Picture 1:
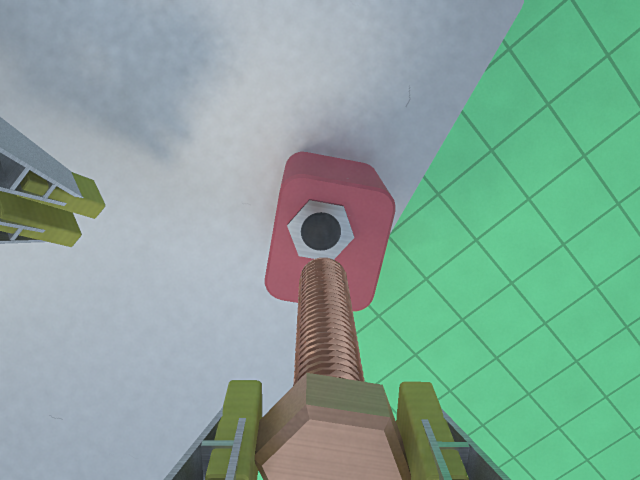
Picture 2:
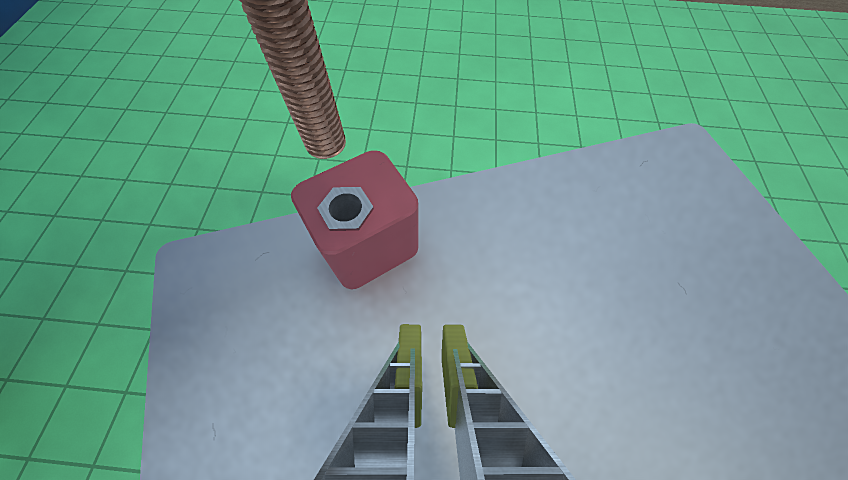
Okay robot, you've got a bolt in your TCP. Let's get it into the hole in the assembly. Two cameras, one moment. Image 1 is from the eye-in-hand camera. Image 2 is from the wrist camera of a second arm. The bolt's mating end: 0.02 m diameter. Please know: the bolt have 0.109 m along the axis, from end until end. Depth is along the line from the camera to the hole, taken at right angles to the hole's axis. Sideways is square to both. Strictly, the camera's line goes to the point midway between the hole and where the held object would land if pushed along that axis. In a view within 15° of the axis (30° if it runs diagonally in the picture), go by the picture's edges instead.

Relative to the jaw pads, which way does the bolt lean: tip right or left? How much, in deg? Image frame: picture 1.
0°

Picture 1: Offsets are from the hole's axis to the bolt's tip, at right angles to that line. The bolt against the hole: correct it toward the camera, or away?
toward the camera

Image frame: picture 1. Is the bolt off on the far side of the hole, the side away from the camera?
Yes
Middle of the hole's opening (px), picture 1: (320, 231)
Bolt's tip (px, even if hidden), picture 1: (323, 278)
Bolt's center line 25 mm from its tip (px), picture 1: (324, 305)
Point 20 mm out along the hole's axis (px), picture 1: (321, 244)
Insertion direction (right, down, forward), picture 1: [-0.02, -0.34, 0.94]
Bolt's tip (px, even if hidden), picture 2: (326, 143)
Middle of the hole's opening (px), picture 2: (345, 207)
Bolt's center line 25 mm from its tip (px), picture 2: (310, 101)
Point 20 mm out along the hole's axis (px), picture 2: (338, 189)
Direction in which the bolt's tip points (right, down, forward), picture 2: [-0.02, 0.43, 0.90]
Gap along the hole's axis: 56 mm
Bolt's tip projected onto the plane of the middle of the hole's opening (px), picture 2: (348, 205)
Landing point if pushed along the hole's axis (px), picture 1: (320, 235)

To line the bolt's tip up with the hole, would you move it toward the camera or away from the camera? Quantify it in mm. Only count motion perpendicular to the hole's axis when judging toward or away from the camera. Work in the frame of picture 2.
0 mm
